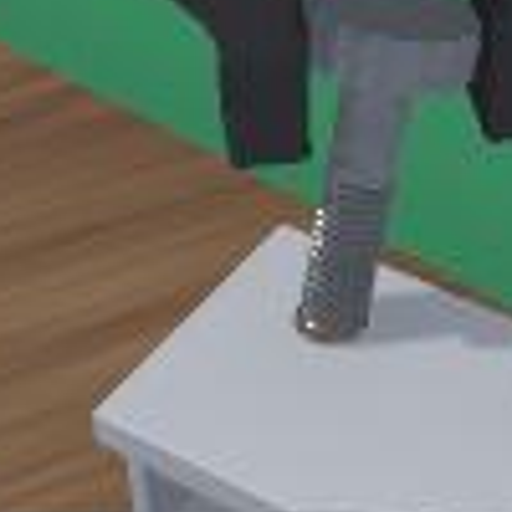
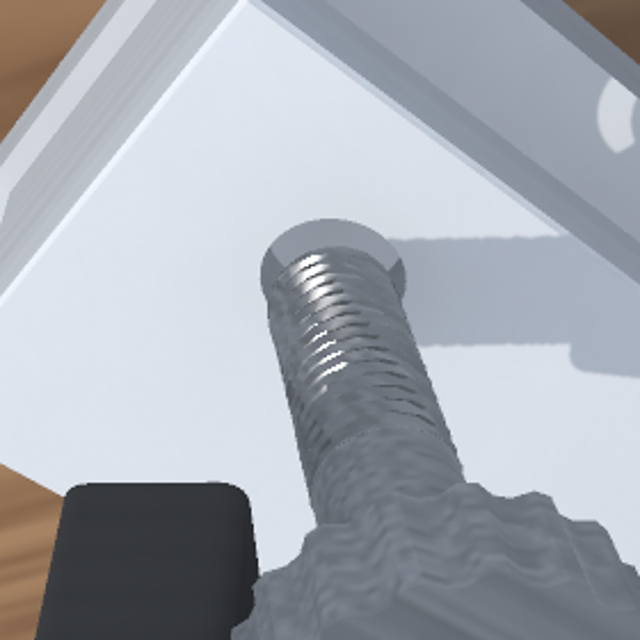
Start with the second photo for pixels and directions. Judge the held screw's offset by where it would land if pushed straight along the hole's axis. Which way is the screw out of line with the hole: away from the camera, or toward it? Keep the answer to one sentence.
It is out of line away from the camera.
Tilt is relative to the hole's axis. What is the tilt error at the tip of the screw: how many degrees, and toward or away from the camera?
10° away from the camera
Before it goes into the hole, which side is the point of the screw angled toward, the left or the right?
It's angled toward the left.
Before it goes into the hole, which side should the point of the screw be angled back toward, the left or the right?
It should be angled back toward the right.
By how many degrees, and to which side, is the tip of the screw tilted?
10° to the left
